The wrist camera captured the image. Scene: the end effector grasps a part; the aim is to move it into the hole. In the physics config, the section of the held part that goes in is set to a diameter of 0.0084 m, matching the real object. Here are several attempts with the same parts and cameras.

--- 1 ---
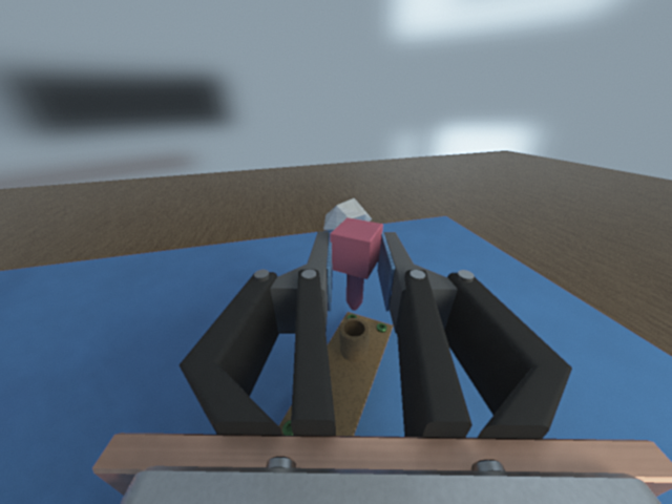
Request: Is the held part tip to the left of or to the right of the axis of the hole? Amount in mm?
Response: 0 mm

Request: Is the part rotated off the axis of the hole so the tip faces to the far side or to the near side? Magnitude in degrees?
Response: 1° to the far side

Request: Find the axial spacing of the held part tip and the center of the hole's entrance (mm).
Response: 9

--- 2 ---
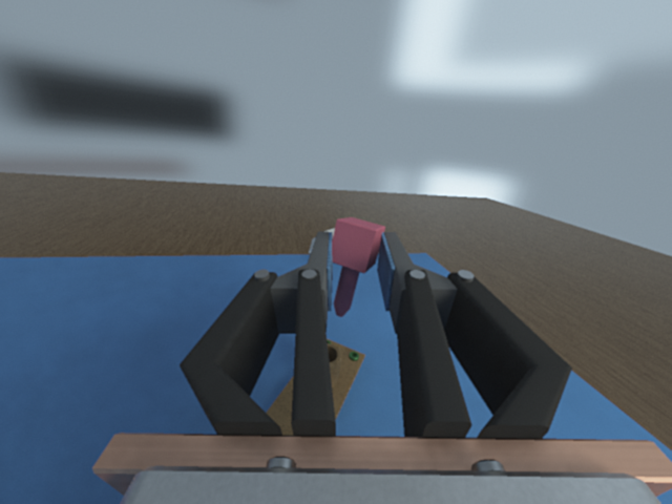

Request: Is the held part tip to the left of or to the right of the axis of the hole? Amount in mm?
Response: 4 mm right

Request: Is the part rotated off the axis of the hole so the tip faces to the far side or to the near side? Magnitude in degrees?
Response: 9° to the near side

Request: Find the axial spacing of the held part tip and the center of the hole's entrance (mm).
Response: 26

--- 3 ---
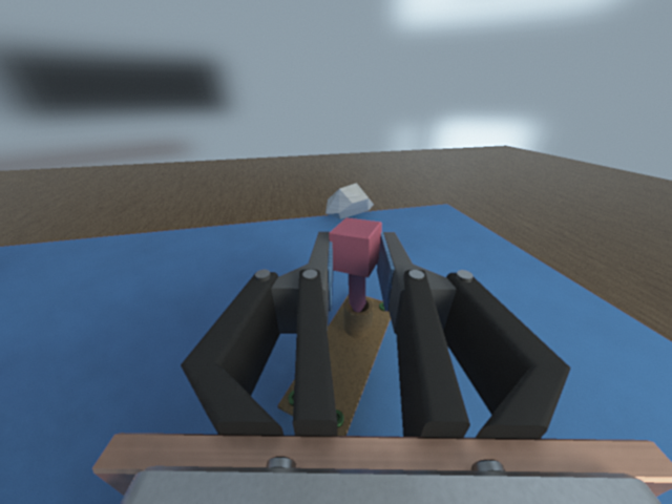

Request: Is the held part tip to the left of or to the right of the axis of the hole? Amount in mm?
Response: 0 mm

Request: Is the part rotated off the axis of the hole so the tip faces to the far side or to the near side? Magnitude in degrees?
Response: 3° to the near side

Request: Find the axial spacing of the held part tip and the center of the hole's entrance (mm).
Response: 0

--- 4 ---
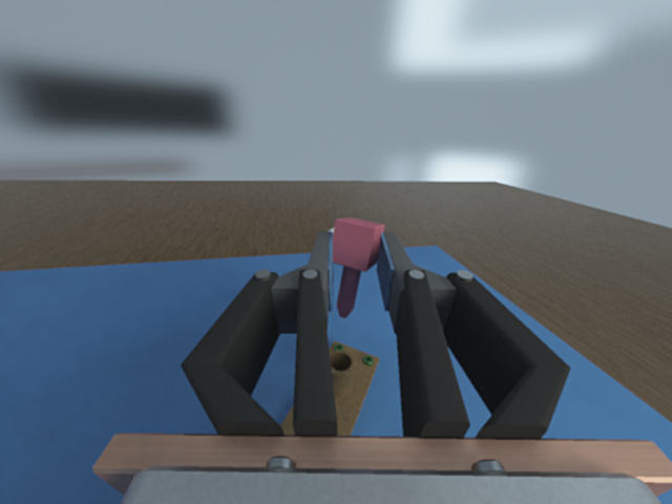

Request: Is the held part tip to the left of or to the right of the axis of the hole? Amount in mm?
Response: 0 mm

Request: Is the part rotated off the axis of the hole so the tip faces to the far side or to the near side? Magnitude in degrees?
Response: 13° to the near side

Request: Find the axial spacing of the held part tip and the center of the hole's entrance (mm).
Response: 25

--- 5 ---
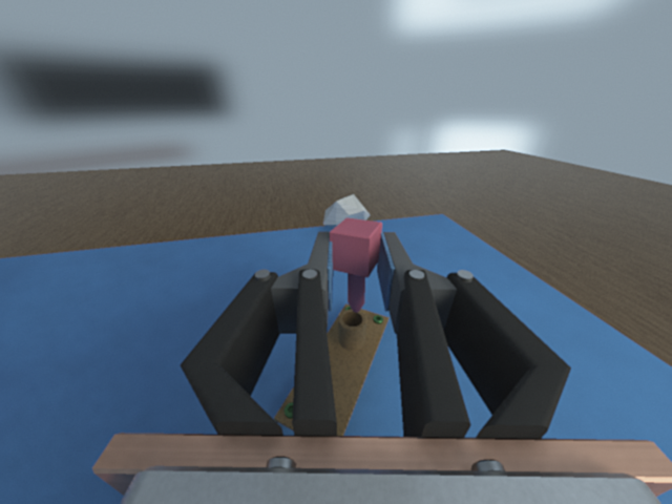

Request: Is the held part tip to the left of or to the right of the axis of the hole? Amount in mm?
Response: 2 mm right

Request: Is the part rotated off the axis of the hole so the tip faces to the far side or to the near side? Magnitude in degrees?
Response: 3° to the near side

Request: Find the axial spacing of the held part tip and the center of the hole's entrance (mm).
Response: 11
